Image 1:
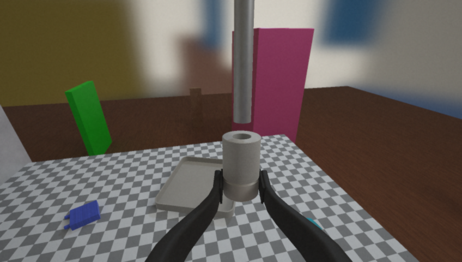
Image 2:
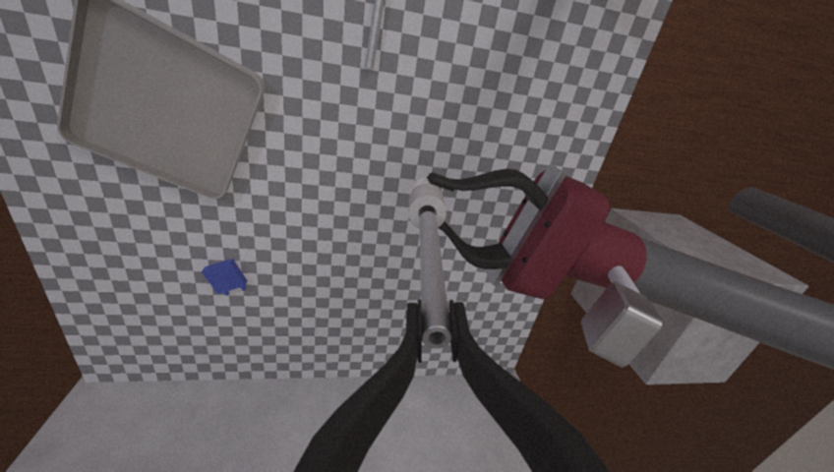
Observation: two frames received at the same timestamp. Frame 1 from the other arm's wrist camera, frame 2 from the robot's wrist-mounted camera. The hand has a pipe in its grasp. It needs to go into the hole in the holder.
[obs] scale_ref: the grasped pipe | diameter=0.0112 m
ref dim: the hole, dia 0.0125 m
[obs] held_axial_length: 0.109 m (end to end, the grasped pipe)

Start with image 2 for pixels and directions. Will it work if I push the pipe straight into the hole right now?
Yes. It's lined up and straight, so guide it straight in.

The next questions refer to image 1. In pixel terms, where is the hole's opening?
[241, 136]

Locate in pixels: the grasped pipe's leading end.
[242, 121]

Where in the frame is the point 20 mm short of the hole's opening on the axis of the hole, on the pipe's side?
[242, 106]

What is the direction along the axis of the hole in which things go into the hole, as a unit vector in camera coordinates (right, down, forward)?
[0.00, 0.96, 0.29]

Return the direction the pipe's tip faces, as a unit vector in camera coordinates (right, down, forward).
[0.00, 0.96, 0.29]

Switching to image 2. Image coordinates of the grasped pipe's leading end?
[427, 219]

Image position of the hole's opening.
[427, 213]

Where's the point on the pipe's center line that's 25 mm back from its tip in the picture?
[429, 236]

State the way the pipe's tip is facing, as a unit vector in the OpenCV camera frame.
[0.00, -0.45, 0.89]

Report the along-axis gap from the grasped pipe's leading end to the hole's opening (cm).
1.01

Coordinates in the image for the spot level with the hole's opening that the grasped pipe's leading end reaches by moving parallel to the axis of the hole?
[427, 213]

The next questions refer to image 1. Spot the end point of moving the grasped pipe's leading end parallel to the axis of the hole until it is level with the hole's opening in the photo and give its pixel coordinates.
[241, 136]
